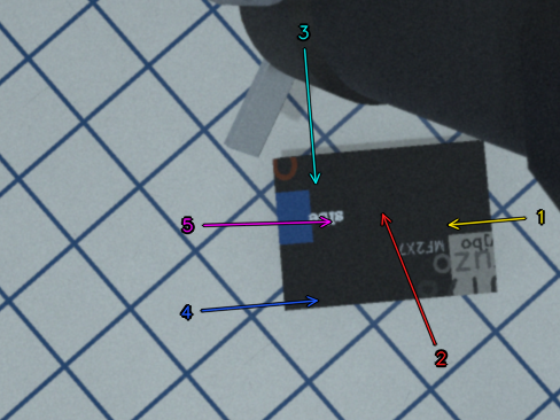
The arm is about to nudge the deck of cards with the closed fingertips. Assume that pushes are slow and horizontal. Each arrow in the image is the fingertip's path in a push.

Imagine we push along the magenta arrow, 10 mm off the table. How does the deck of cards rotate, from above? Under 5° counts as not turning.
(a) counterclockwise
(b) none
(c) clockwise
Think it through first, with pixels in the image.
The push goes from [203, 225] to [330, 221].
In the image, it goes mostly right.
The center of mass is at [385, 221].
The push's line passes through the center of mass.
Pushing right, through the center of mass, slides it with almost no turn.
Answer: b
